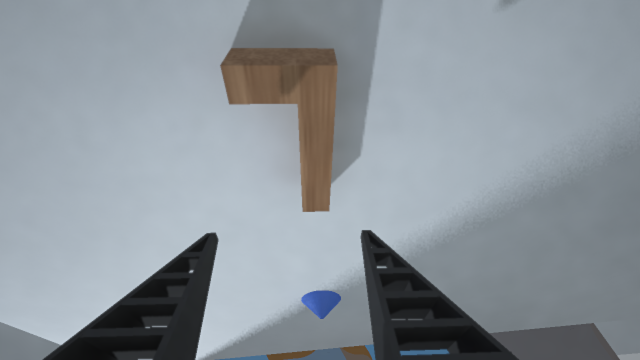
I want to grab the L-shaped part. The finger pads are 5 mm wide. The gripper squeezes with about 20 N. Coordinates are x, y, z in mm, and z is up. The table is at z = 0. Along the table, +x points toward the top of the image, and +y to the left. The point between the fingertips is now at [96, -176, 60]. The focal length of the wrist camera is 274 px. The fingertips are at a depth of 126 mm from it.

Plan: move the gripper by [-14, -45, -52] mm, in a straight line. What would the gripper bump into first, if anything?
The L-shaped part

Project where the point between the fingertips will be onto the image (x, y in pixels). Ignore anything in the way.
[365, 179]

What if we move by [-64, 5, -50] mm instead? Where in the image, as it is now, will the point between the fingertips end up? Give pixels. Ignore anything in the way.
[293, 231]

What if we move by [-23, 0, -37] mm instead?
[295, 208]

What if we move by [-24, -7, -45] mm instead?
[306, 199]

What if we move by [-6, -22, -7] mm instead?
[336, 228]

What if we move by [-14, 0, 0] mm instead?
[292, 252]

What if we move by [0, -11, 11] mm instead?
[313, 255]
